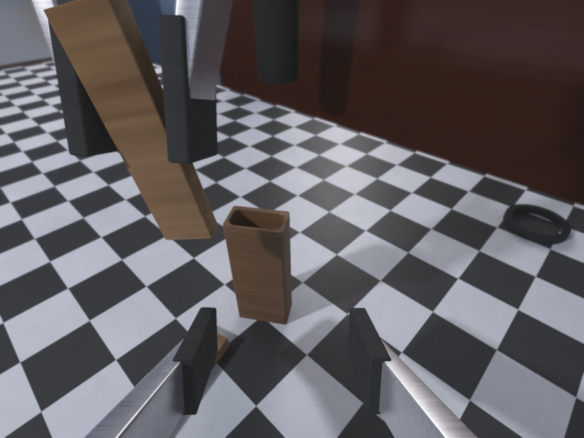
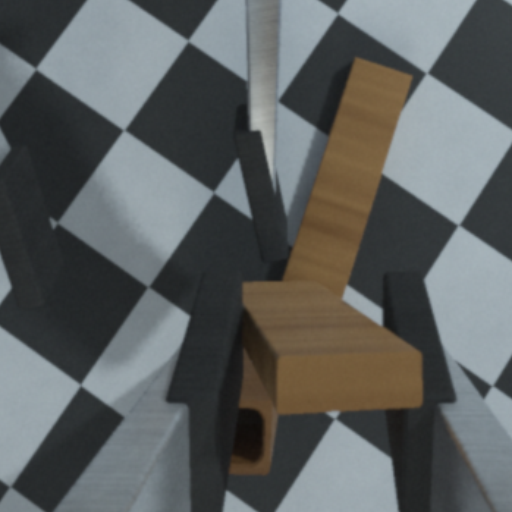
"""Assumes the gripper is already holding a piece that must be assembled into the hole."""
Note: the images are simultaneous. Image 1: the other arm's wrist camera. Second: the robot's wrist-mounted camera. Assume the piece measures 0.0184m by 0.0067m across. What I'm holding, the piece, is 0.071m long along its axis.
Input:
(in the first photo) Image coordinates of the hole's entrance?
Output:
(256, 218)
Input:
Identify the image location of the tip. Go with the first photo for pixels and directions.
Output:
(192, 233)
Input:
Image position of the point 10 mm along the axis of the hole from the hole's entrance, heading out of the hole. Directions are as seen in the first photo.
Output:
(254, 200)
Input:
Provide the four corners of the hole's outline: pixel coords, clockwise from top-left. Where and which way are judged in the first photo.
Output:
(236, 208), (285, 213), (279, 229), (227, 223)
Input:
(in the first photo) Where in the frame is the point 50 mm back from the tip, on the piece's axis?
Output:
(124, 89)
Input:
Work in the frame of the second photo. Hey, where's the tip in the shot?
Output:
(272, 298)
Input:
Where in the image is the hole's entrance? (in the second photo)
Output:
(208, 435)
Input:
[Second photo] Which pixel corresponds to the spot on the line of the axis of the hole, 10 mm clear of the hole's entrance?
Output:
(202, 450)
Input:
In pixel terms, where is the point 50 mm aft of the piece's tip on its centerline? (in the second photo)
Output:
(318, 348)
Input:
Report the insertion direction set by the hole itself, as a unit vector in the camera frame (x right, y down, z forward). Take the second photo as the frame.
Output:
[-0.02, 0.15, 0.99]
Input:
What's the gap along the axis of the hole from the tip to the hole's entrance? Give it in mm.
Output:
15.4 mm
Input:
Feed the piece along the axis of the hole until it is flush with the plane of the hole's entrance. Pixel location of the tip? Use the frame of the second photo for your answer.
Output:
(275, 288)
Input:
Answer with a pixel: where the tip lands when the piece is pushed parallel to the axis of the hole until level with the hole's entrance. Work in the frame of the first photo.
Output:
(200, 264)
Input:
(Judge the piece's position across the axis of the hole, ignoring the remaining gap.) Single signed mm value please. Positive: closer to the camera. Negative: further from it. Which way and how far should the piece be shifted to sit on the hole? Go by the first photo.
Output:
-22.5
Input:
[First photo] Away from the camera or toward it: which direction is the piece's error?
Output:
Toward the camera.
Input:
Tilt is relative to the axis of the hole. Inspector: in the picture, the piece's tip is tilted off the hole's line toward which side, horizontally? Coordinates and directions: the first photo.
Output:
Right
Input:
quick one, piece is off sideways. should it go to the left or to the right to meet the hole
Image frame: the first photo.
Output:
to the right
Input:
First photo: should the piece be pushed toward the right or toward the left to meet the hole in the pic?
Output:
toward the right
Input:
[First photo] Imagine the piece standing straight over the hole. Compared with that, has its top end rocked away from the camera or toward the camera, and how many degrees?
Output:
Away from the camera, 5 degrees.
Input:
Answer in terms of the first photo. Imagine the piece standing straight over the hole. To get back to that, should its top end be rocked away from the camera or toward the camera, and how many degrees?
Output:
Toward the camera, 5 degrees.
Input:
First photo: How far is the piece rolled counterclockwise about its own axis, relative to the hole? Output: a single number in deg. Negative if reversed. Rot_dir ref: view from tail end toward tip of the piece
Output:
2
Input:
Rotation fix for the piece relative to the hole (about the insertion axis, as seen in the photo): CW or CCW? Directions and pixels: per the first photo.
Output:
CW
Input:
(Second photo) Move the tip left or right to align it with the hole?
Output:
left
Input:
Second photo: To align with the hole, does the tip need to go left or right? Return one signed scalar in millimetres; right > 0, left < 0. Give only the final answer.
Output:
-14.3
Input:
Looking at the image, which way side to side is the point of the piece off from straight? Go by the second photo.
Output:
Left
